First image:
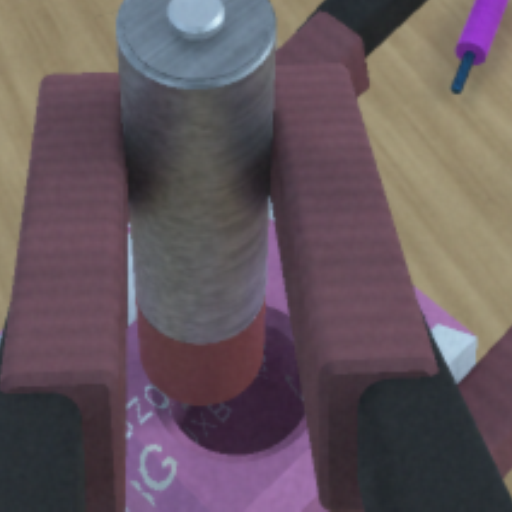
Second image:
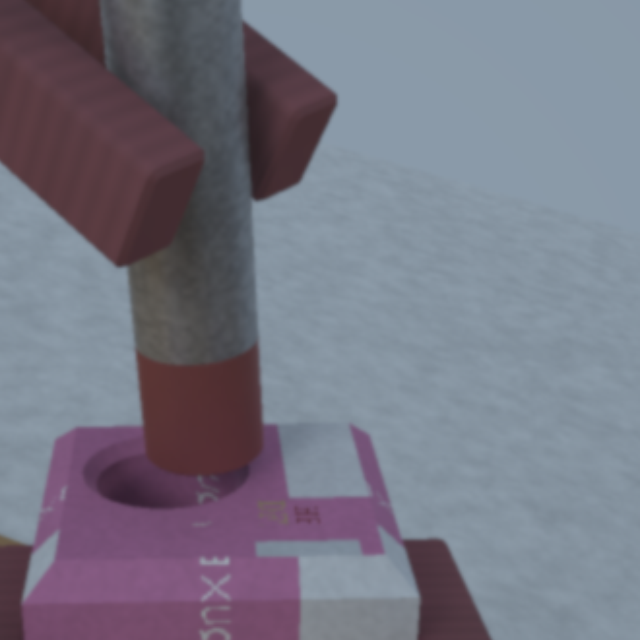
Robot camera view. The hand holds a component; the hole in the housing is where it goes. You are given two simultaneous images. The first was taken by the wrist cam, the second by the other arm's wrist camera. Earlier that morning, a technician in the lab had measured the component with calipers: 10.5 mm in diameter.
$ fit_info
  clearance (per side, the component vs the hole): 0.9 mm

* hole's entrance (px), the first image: [237, 379]
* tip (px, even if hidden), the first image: [201, 349]
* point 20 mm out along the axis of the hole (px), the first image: [216, 255]
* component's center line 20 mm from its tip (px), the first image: [199, 221]
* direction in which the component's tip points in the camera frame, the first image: [0.03, 0.67, 0.74]
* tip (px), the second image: [204, 449]
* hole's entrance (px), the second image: [166, 469]
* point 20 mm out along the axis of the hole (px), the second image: [160, 250]
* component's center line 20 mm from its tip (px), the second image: [188, 233]
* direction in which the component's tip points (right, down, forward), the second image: [0.07, 0.88, 0.47]
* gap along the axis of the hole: 1.6 mm
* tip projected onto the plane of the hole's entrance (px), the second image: [205, 465]
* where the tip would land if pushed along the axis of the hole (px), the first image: [203, 359]
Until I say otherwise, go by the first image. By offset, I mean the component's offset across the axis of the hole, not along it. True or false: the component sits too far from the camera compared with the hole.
True
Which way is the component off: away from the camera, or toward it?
away
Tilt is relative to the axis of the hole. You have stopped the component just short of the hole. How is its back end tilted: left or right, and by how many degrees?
Right, 5°
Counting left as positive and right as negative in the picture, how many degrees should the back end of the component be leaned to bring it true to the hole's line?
5°
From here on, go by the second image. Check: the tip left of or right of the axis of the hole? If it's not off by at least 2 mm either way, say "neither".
right
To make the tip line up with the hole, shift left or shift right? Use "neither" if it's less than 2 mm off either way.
left
